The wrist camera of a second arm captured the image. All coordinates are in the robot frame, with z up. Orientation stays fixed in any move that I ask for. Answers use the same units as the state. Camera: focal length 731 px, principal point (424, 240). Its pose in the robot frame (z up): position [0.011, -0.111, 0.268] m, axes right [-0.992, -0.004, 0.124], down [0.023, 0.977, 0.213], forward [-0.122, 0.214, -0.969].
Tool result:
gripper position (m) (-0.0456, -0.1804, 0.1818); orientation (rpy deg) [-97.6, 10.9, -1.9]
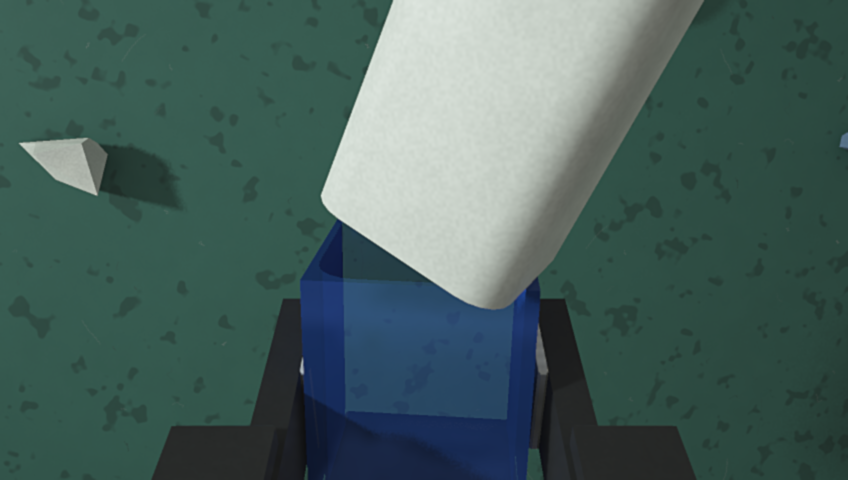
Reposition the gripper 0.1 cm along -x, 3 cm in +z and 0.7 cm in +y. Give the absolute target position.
(-0.0466, -0.1734, 0.2118)
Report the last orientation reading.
[-97.6, 10.9, -1.9]
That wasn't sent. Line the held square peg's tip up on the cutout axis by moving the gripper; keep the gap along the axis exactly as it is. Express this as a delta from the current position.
(0.0017, -0.0012, -0.0102)
